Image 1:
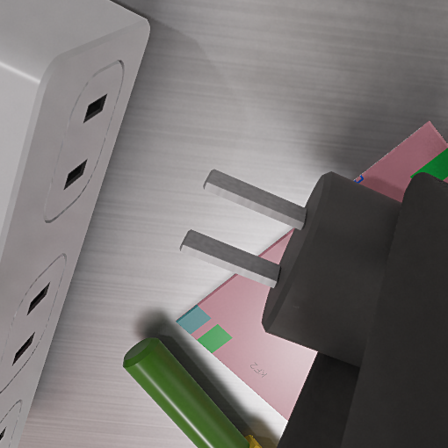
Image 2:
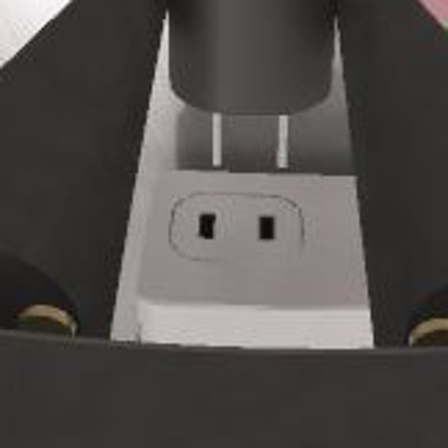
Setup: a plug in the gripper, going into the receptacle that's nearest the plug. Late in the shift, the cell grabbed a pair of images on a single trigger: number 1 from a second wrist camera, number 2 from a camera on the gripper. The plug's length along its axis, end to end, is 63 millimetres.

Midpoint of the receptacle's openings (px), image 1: [85, 141]
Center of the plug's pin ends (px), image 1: [195, 209]
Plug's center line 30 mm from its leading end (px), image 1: [352, 274]
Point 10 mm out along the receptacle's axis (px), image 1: [143, 168]
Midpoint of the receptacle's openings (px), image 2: [236, 227]
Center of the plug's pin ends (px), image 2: [249, 158]
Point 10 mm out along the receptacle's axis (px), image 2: [237, 191]
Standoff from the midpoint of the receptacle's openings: 20.6 mm
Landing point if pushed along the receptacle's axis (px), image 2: [247, 233]
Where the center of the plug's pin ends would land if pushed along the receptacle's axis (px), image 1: [77, 157]
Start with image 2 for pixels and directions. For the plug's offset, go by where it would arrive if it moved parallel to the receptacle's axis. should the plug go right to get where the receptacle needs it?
no
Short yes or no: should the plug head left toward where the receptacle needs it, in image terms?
Yes
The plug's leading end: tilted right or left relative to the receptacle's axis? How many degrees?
Right, 1°
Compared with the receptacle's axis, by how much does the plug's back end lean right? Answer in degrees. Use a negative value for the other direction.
-1
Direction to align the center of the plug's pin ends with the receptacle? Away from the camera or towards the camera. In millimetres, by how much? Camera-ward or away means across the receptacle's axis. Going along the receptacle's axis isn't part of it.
Away, 2.0 mm
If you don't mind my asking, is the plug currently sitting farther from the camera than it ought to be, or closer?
closer
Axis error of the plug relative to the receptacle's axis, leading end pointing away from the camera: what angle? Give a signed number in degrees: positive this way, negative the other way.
-3
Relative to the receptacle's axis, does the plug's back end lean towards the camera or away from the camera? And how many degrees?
Away, 3°
